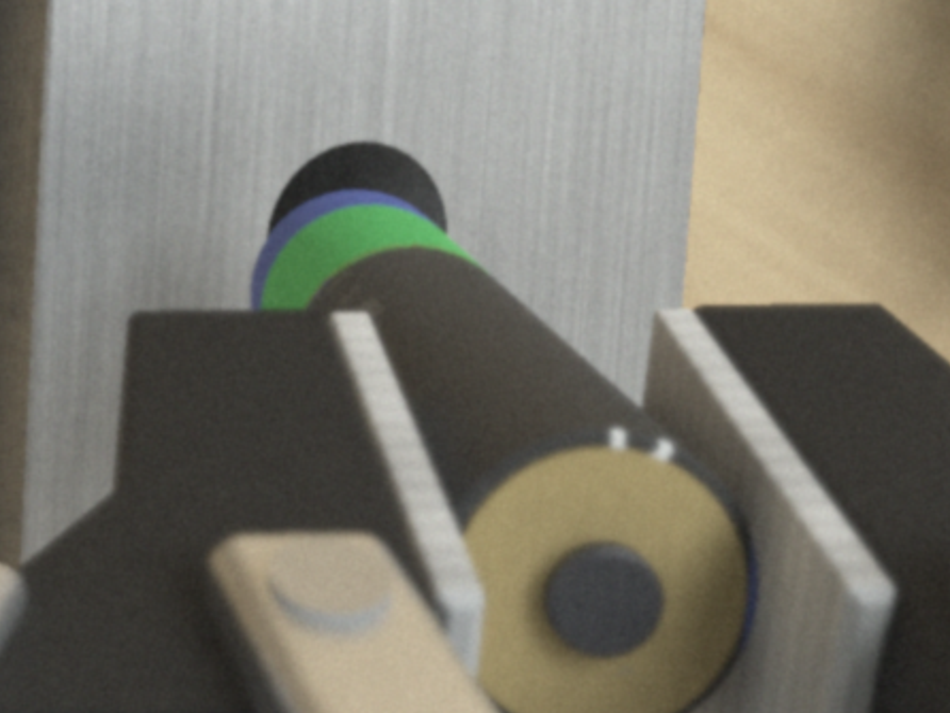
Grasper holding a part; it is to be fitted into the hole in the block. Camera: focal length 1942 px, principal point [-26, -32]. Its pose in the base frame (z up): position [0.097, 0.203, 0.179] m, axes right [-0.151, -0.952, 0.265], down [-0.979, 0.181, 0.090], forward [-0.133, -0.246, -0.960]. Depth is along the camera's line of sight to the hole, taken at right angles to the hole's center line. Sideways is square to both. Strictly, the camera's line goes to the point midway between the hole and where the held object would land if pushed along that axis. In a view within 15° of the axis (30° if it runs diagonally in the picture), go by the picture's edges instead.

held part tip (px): [352, 291]
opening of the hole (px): [357, 239]
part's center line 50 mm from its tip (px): [598, 593]
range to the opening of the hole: 15.6 cm
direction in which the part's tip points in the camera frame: [-0.02, -0.09, 1.00]
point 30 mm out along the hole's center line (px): [572, 344]
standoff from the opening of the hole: 17.0 mm
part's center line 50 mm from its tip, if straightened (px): [867, 574]
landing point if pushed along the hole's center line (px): [252, 236]

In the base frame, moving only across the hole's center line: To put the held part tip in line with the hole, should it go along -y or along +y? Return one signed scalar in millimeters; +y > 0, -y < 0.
-8.7

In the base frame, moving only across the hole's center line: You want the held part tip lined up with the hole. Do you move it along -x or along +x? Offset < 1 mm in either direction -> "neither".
-x

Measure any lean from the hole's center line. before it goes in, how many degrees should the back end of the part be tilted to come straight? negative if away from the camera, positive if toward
-13°

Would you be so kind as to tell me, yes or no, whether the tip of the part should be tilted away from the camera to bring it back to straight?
No

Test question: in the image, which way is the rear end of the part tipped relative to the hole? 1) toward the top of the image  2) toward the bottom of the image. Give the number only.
2

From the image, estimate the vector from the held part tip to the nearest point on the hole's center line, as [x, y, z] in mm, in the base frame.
[-2.2, -8.7, 0.0]

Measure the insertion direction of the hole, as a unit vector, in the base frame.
[0.00, 0.00, -1.00]

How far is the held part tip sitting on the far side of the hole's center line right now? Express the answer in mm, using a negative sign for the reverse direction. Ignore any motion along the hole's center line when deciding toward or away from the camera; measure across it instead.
-8.2

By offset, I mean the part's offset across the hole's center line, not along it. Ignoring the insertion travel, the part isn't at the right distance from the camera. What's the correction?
Move it farther from the camera.
